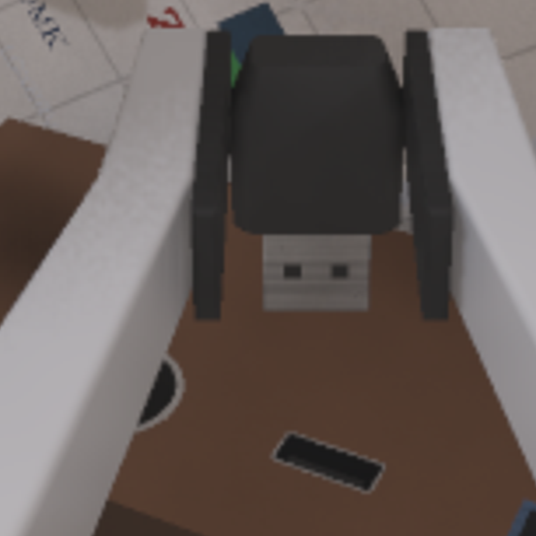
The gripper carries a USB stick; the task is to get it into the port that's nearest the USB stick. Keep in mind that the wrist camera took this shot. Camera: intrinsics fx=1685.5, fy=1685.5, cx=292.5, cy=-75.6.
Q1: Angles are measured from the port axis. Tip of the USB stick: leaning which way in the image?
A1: Right
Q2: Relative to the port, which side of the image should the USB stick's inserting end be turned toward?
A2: Left
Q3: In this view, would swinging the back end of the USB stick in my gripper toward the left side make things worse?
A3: Yes
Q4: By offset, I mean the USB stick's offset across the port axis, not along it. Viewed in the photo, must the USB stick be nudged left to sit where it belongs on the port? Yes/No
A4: No
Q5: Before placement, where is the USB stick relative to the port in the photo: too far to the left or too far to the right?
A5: It's too far to the left.
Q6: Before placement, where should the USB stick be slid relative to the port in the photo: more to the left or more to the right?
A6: It should be slid more to the right.
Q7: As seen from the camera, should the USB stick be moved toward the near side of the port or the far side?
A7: near
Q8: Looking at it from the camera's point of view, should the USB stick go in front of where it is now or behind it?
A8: front
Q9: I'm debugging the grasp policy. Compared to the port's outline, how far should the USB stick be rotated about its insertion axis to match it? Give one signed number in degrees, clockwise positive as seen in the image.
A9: 25°
